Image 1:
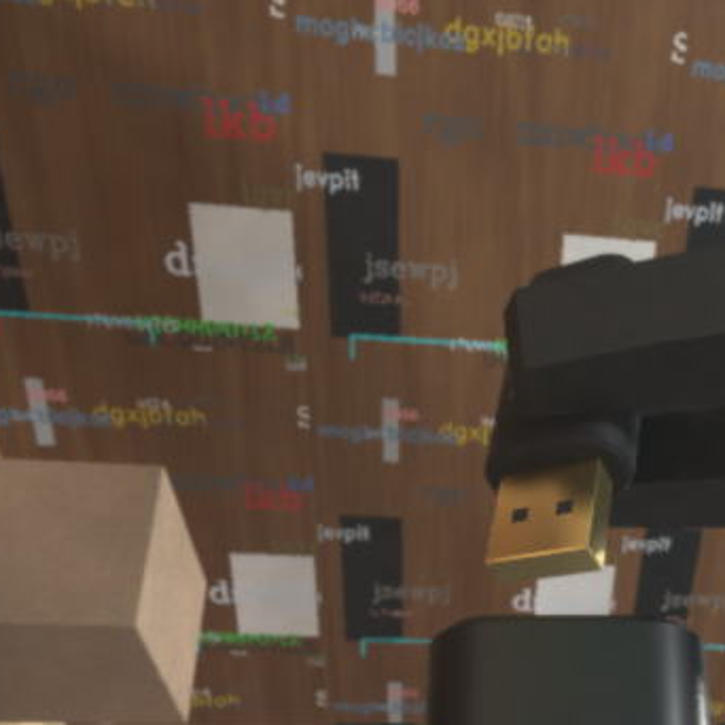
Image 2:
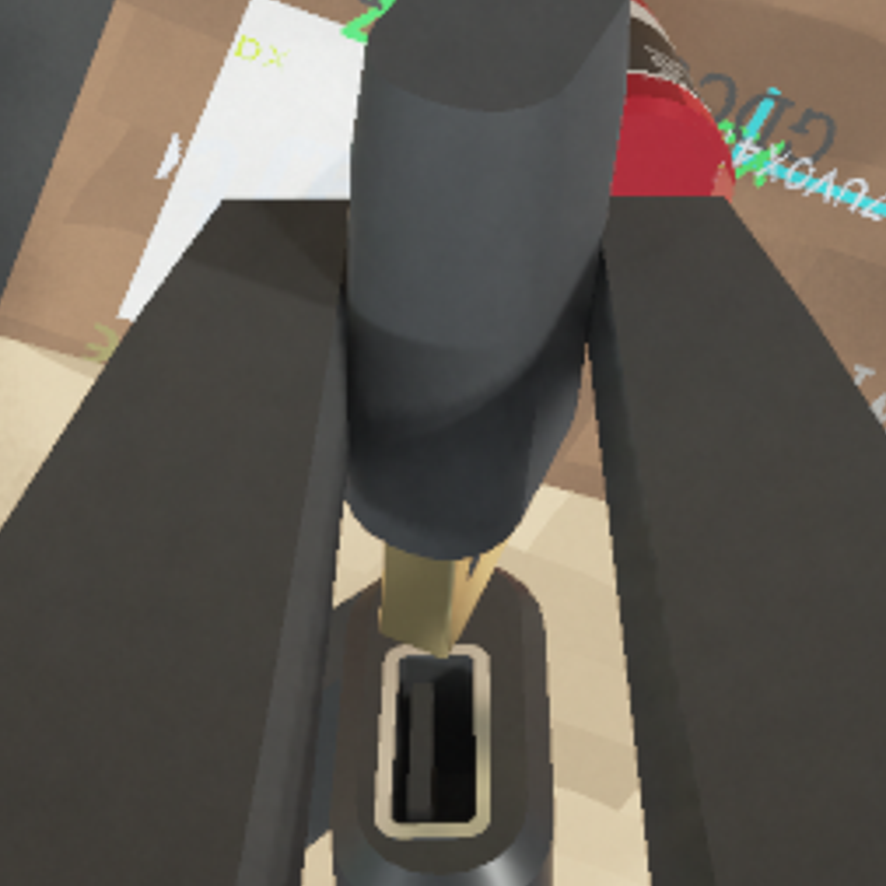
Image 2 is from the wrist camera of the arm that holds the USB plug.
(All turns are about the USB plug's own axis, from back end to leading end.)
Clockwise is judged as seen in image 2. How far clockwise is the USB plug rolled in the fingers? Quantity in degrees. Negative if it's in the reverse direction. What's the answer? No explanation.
23.6
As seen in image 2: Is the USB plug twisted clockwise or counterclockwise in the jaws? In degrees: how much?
Clockwise, 23.6 deg
